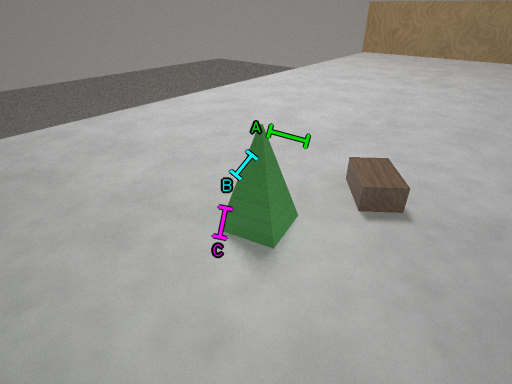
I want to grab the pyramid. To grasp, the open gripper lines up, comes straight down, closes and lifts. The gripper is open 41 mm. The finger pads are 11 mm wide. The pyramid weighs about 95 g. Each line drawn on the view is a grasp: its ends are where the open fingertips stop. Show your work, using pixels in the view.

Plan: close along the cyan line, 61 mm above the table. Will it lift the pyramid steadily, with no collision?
Open fingertips: (235, 174) and (251, 155)
Way in: clear.
The fingers overlap it by 16 mm from their tips.
Width at the pads: 21 mm
Once gripped, the pads press on it about 20° from head-on.
Weight: about 95 g
Center of mass: (259, 199), 9 mm horizontally from the middle of where it's gripped
The pads can hold that.
Answer: Yes.
